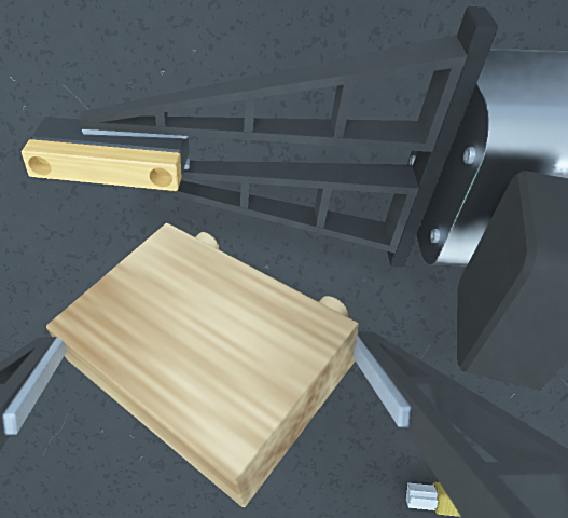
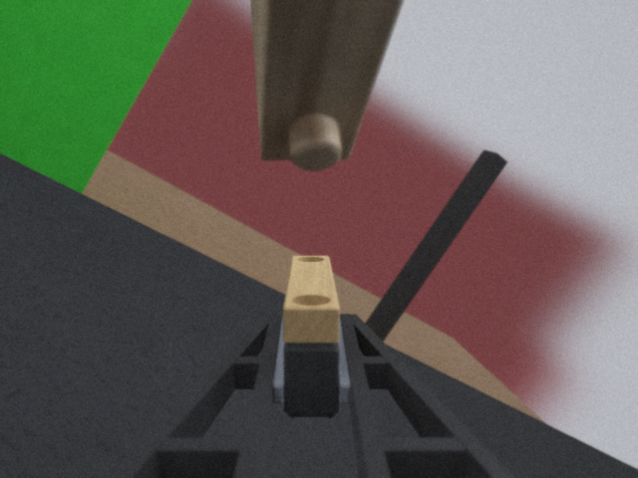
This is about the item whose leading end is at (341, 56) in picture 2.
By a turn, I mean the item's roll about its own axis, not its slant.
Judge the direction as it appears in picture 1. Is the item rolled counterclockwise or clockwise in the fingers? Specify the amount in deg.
Counterclockwise, 12 degrees

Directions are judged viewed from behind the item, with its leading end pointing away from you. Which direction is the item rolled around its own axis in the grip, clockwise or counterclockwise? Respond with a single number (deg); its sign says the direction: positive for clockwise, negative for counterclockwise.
-12
